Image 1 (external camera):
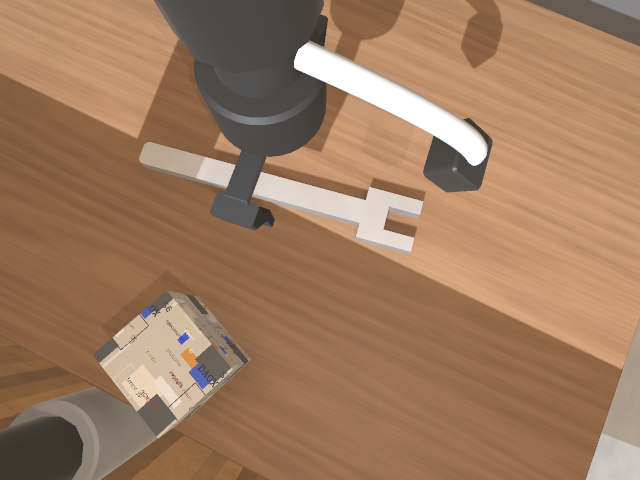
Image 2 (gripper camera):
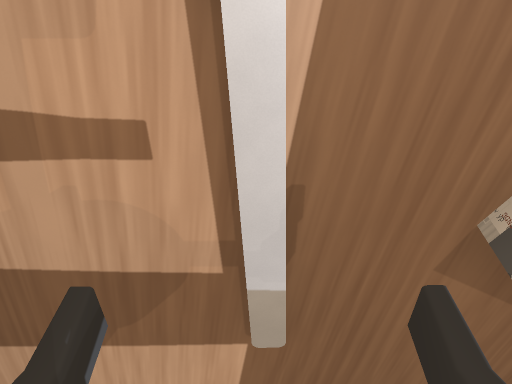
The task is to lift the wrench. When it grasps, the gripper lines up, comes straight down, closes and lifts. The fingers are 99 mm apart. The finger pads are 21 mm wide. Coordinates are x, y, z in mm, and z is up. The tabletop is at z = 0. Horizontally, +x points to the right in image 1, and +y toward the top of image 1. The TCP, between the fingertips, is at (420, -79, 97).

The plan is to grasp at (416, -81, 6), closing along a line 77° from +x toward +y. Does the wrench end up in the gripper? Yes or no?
Yes
